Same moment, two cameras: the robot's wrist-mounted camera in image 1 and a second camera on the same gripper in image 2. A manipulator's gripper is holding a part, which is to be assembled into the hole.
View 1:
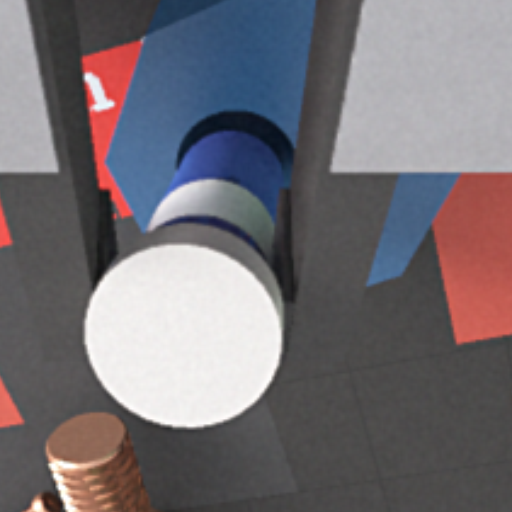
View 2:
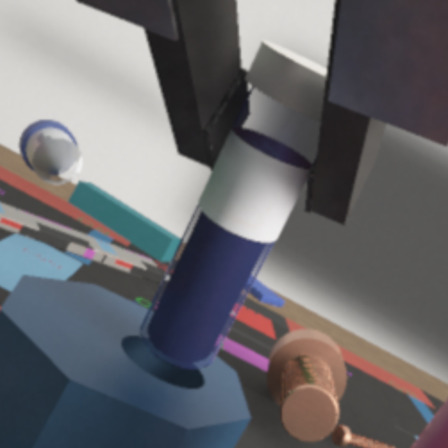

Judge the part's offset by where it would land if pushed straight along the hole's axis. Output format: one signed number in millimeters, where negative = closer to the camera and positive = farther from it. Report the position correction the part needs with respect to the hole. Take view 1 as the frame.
-0.8

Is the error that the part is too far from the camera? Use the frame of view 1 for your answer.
Yes

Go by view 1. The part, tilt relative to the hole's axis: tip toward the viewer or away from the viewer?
away
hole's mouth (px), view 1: x=236, y=168
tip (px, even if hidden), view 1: x=231, y=183
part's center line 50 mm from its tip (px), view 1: x=197, y=289
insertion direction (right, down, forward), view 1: [0.12, -0.64, 0.76]
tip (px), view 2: x=176, y=345
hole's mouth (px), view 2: x=163, y=361
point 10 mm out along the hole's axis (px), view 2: x=185, y=321
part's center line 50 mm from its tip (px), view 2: x=276, y=139
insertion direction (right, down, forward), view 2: [-0.49, 0.87, 0.08]
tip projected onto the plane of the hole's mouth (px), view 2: x=166, y=362
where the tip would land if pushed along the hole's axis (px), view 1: x=233, y=172

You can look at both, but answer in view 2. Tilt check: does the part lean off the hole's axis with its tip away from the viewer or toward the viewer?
away

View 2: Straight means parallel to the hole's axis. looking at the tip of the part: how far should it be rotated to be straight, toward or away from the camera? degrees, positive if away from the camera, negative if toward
-12.6°
